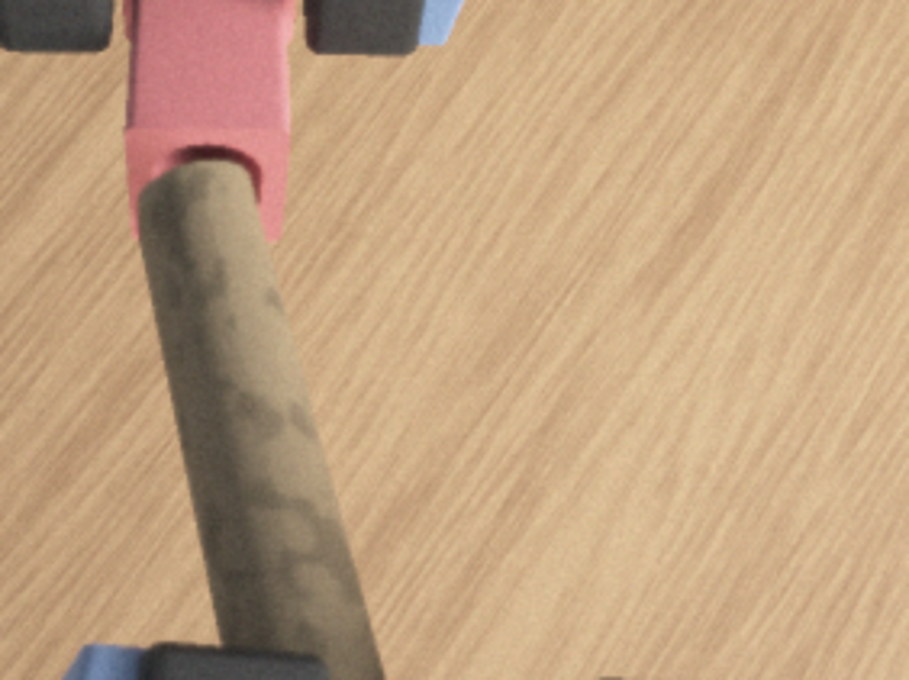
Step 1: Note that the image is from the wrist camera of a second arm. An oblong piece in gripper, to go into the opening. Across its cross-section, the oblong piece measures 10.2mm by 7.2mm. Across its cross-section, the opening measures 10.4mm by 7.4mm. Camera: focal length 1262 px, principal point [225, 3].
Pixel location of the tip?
[192, 204]
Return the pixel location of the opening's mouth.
[207, 188]
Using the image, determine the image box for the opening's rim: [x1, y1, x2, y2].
[152, 144, 261, 228]
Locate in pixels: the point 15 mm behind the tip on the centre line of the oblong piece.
[247, 437]
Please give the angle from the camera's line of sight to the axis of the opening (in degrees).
57
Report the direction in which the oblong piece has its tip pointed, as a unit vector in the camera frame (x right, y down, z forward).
[-0.22, -0.77, 0.60]
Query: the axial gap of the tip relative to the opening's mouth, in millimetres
4.3
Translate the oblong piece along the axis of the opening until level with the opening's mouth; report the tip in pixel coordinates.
[193, 148]
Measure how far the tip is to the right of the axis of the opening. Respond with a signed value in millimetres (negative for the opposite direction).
-0.9
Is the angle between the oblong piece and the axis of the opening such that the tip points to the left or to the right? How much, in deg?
13° left
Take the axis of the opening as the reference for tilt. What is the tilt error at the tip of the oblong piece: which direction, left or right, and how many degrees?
Left, 13°
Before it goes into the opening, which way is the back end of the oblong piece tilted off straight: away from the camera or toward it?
The back end is tilted 3° away from the camera.
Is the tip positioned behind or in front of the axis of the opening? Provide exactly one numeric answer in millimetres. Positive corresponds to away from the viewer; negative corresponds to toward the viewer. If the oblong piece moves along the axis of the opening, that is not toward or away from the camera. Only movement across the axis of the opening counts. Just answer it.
-4.7
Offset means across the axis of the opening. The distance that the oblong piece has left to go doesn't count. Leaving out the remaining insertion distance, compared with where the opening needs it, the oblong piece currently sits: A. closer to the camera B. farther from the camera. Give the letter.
A
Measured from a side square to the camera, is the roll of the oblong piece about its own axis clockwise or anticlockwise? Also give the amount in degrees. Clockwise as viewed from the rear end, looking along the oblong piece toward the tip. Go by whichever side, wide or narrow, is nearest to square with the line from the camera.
9° clockwise
